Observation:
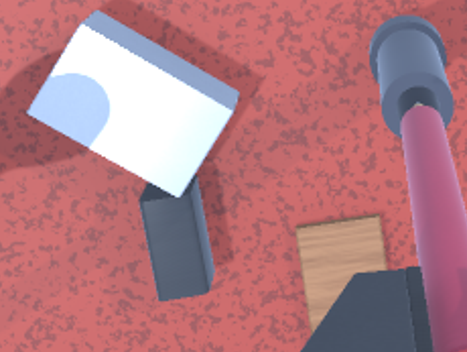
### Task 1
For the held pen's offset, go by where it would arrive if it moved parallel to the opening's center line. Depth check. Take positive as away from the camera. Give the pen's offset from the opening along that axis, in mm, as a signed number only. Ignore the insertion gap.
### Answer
-3.7
